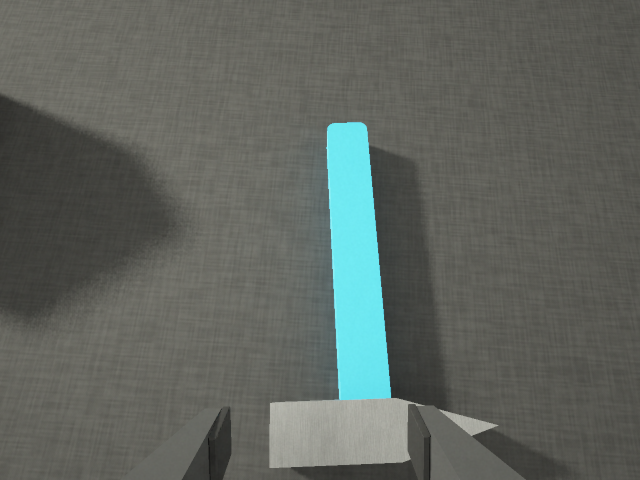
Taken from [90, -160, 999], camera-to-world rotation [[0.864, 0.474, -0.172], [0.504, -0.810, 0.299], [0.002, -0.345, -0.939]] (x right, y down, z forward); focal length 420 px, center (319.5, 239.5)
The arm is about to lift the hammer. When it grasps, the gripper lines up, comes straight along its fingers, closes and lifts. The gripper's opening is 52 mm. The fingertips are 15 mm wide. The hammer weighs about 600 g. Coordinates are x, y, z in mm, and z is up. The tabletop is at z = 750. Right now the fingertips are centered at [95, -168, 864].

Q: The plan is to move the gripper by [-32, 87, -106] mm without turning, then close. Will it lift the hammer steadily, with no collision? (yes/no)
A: no

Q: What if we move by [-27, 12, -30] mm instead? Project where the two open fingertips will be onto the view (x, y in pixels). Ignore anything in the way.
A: [205, 354] and [341, 352]

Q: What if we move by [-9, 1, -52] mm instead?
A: [237, 406] and [363, 404]

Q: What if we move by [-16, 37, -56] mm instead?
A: [272, 321] and [386, 320]

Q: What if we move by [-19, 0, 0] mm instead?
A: [178, 394] and [349, 391]

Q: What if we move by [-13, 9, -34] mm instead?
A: [234, 381] and [369, 379]

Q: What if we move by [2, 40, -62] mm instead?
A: [311, 340] and [423, 338]

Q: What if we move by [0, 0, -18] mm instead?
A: [241, 425] and [396, 423]
